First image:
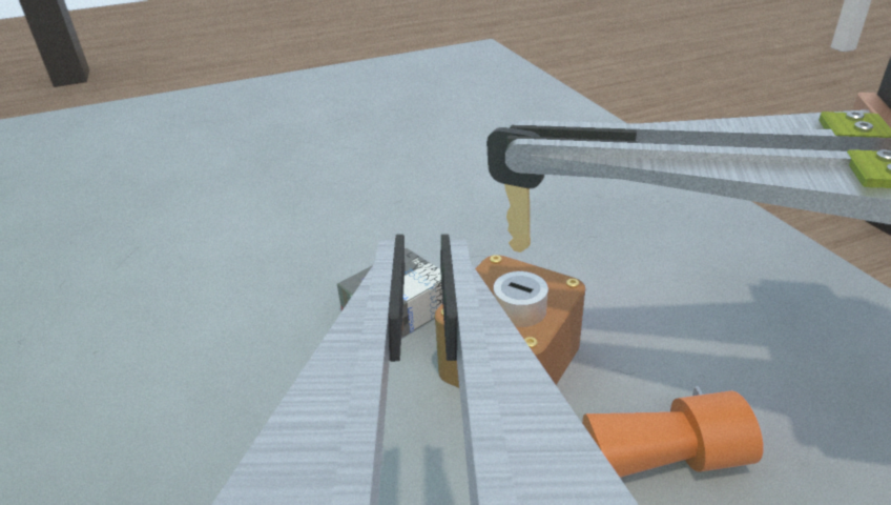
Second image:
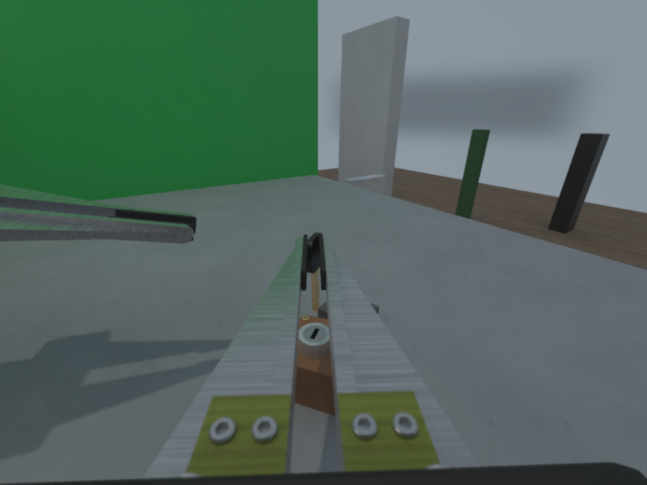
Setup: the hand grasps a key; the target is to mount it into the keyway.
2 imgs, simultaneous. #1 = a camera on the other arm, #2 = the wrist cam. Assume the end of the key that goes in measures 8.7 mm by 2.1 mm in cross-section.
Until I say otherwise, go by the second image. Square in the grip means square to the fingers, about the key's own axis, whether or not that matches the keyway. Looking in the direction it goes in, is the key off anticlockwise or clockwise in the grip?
clockwise
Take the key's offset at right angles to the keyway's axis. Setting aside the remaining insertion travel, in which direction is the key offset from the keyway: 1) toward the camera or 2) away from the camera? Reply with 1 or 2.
2
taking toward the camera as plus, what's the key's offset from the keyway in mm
-1.4 mm
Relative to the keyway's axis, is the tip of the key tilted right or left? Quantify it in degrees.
right, 1°
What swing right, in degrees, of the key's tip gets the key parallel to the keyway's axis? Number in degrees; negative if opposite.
-1
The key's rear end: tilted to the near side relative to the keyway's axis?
no
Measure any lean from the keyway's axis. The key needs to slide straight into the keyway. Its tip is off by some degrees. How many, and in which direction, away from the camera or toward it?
2 degrees, toward the camera.
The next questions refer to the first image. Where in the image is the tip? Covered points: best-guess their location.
[518, 250]
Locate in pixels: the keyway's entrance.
[520, 287]
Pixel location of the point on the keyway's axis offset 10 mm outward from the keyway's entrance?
[521, 265]
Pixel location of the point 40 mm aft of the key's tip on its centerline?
[515, 149]
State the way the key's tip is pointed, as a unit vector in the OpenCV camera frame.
[0.09, 0.81, 0.58]
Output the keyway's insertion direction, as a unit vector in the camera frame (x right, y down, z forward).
[0.04, 0.82, 0.57]
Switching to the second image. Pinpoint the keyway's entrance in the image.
[314, 333]
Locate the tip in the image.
[316, 310]
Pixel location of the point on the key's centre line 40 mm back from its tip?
[314, 247]
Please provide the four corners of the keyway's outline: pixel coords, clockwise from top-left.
[315, 328], [319, 329], [314, 339], [309, 338]
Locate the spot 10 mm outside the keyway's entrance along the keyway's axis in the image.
[314, 320]
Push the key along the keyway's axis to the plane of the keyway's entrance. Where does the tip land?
[316, 332]
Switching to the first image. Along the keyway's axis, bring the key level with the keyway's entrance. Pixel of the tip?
[517, 285]
